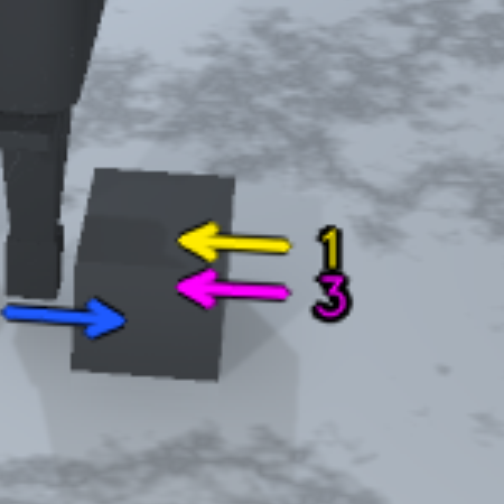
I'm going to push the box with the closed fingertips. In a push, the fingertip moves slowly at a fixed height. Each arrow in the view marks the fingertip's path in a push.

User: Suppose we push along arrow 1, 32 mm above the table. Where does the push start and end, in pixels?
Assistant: From [284, 246] to [185, 240]

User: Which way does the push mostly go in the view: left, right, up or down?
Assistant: left

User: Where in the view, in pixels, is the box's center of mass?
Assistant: [154, 271]

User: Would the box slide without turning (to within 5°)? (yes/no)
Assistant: yes
